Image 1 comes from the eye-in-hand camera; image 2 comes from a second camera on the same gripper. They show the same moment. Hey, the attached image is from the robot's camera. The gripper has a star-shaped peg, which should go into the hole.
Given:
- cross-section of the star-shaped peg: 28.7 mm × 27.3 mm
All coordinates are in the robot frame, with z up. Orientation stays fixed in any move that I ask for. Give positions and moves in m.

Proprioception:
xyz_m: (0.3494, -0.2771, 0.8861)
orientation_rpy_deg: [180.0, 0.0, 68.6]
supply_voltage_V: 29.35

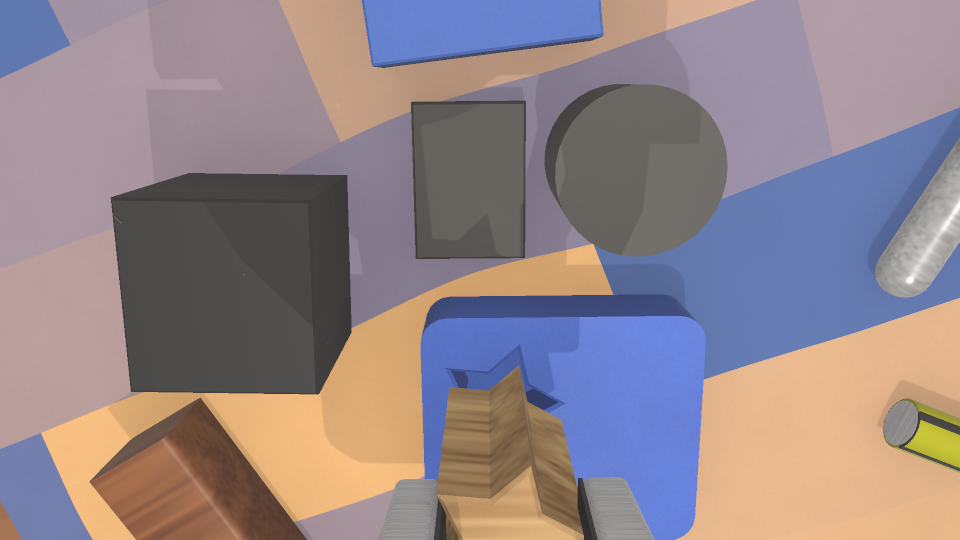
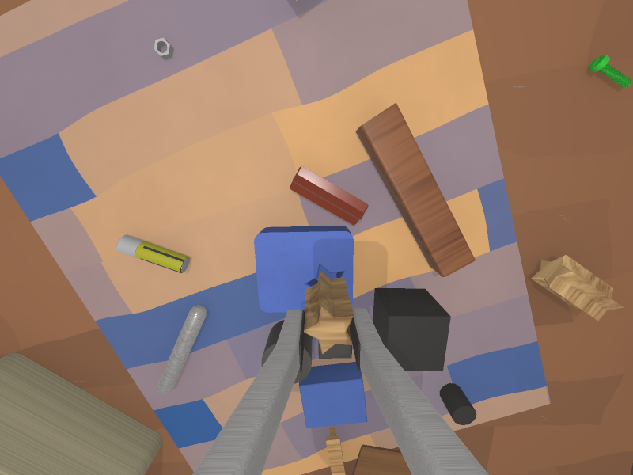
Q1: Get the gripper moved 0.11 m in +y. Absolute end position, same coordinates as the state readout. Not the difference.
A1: (0.3494, -0.1671, 0.8861)
